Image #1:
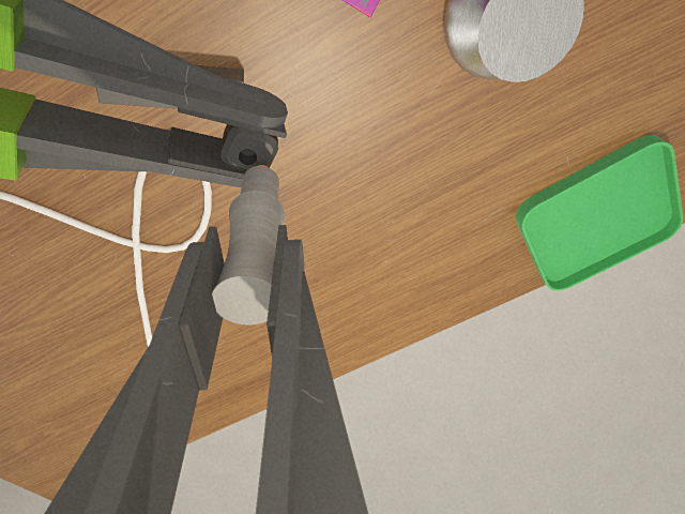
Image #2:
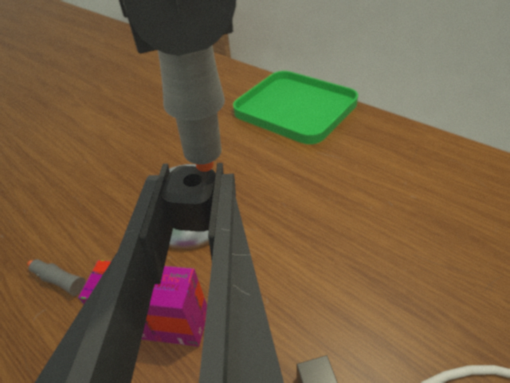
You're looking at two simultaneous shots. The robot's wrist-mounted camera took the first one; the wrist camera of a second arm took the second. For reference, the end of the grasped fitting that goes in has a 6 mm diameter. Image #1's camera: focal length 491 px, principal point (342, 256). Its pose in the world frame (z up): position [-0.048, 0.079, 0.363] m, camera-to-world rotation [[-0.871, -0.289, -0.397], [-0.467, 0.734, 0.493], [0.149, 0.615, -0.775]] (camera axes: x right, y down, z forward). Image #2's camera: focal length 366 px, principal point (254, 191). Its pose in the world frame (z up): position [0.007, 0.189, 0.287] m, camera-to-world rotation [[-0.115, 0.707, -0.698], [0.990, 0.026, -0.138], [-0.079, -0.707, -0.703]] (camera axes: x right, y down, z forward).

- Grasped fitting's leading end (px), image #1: (262, 172)
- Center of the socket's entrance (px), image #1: (247, 157)
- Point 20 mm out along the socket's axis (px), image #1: (246, 189)
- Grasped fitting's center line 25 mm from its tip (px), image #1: (257, 213)
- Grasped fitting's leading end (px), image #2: (205, 165)
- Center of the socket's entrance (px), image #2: (192, 180)
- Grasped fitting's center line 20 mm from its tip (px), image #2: (196, 117)
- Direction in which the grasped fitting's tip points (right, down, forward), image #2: [0.02, 0.66, 0.75]
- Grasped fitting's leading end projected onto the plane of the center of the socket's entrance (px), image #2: (205, 167)
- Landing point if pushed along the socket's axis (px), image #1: (262, 170)
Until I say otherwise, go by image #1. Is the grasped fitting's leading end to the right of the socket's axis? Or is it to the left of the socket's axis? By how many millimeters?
5.0 mm right
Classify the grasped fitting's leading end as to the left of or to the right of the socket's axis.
Right
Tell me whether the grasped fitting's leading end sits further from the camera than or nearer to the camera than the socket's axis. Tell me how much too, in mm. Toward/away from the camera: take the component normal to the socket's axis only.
5.1 mm further
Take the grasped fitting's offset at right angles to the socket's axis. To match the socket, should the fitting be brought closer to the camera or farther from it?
Closer
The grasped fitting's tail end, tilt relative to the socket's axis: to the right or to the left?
Left
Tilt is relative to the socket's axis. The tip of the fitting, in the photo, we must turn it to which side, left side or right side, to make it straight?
left
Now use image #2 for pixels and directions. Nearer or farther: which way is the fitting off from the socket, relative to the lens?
Farther
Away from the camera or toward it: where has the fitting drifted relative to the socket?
Away from it
